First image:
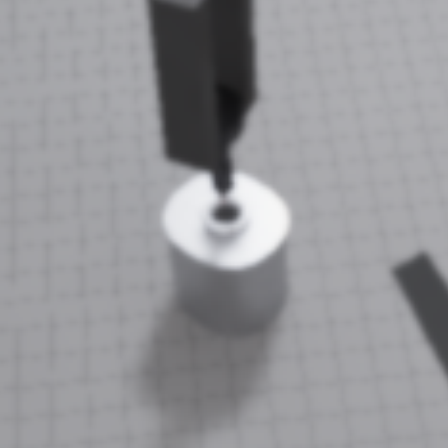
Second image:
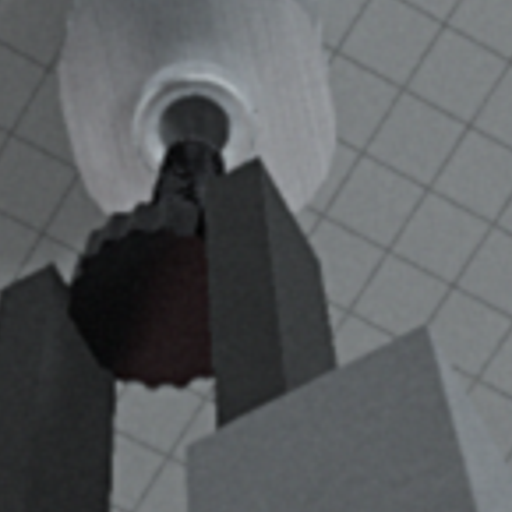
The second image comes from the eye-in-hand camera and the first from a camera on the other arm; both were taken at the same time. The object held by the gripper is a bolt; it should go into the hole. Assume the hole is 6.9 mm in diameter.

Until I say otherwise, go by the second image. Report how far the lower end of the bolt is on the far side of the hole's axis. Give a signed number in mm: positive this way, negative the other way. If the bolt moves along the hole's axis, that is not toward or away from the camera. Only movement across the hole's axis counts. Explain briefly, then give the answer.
The second image: tip at (193, 165), hole at (194, 132)
The first image: tip at (223, 186), hole at (226, 211)
Let g be the gap along the axis, d the offset away from the second image's camera, and s the offset to the right in the second image
s ≈ 0.0 mm
In the second image it looks 2.9 mm out along the axis: 0.35 g + 0.94 d = 2.9
In the first image it looks 5.4 mm out along the axis: 0.64 g - 0.66 d + 0.39 s = 5.4
Solving: g = 8.4 mm, d = 0.0 mm
Answer: 0.0
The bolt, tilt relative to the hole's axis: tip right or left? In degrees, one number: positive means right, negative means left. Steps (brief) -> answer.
Tip at (193, 165)
20 mm back along its center line: (169, 266)
If it were straight, that would be at (192, 254)
The difference has a component of 22.9 px left
At about 12.43 px/mm, that's 22.9 / 12.43 = 1.8 mm
Its rear end leans asin(1.8 / 20) = 5° that way, so its tip points right
Answer: 5
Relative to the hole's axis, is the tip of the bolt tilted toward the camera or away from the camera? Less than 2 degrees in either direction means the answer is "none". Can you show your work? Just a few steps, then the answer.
If it were straight, the bolt would be seen about 21° from end-on
It's seen about 25° from end-on
Its rear end leans 25 - 21 = 4° away from the camera, so its tip points toward the camera
Answer: Toward
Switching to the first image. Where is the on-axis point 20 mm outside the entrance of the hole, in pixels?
(221, 151)
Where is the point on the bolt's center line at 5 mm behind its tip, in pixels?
(221, 173)
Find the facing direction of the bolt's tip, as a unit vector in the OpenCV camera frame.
[0.06, 0.51, 0.86]
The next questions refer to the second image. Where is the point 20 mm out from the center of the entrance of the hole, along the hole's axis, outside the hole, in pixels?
(193, 215)
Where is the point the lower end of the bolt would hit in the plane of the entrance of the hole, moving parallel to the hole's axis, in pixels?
(194, 132)
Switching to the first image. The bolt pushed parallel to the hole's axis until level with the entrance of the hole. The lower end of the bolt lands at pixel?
(225, 211)
